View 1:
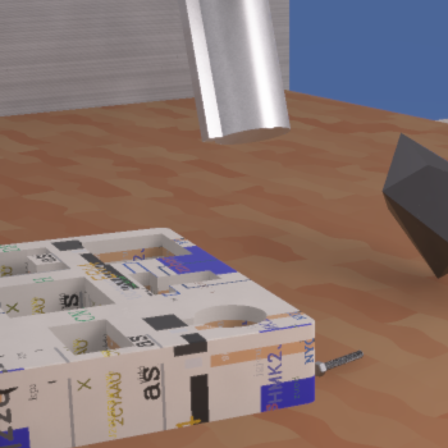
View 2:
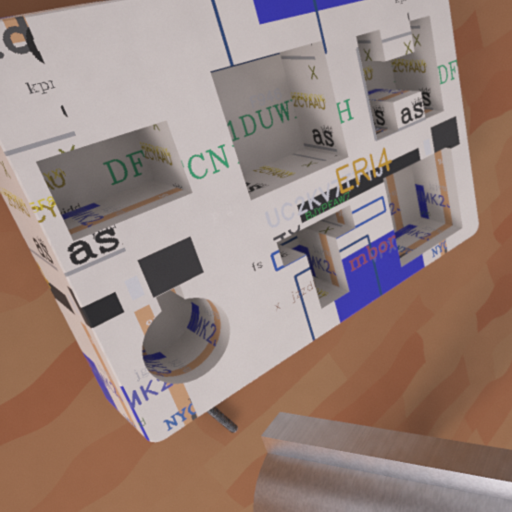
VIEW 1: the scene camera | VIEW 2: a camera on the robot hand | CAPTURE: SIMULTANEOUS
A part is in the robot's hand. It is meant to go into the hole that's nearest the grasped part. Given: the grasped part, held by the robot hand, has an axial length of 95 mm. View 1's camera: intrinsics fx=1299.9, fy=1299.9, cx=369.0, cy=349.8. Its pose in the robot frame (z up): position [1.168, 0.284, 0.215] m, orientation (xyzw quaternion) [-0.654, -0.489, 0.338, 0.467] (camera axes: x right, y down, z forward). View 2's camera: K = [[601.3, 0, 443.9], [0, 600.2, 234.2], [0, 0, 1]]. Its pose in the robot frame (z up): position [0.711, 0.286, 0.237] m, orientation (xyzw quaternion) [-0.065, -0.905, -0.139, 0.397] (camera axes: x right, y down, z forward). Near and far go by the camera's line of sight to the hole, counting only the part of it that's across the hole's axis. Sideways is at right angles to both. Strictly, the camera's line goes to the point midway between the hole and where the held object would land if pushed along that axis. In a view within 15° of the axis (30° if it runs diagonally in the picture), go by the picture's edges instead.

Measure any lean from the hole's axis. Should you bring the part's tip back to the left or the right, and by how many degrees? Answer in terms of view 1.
The left, 9°
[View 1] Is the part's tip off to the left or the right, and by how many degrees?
The right, 9°
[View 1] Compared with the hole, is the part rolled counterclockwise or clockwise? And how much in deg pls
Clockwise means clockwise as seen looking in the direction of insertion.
counterclockwise, 1 degree
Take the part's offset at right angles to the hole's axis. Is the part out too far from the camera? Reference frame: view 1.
No
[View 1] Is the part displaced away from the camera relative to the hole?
No
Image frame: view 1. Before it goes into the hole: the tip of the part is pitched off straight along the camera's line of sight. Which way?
Toward the lens
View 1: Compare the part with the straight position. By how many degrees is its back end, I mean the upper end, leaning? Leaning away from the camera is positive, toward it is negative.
+20°
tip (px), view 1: (252, 135)
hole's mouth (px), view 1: (230, 315)
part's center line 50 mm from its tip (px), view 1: (232, 16)
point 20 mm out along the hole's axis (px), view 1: (229, 272)
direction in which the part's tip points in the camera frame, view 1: [0.17, 0.99, 0.01]
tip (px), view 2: (293, 482)
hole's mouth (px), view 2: (188, 340)
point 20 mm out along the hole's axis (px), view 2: (215, 359)
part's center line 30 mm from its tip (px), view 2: (395, 503)
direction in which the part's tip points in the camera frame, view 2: [-0.93, -0.03, 0.37]
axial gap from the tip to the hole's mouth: 81.0 mm
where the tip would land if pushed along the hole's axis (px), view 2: (160, 374)
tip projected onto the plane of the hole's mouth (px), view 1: (255, 322)
